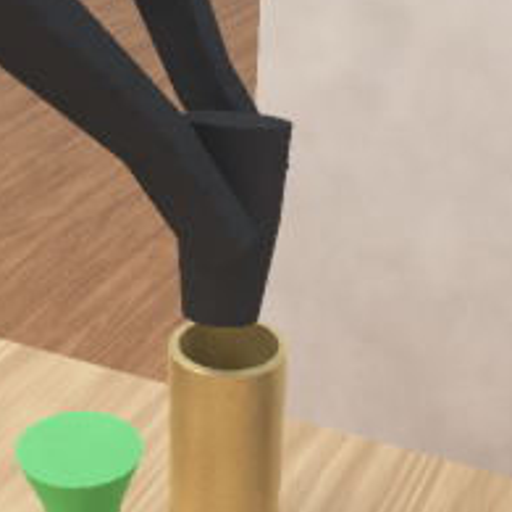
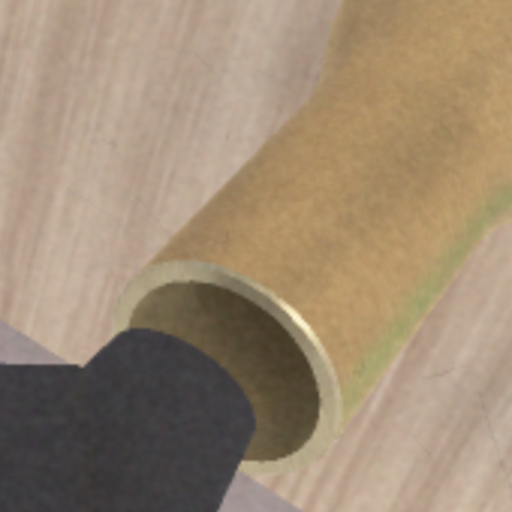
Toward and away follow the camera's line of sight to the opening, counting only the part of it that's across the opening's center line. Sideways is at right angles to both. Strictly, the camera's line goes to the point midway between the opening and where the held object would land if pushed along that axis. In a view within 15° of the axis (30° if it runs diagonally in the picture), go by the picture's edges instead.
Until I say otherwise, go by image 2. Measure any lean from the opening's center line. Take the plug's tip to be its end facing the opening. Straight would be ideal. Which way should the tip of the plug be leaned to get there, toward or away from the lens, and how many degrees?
Away from the lens, 11°

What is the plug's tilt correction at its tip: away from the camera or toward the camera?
The tip needs 11° away from the camera.

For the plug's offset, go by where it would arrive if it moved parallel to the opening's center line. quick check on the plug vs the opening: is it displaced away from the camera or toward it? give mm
toward the camera, 5 mm
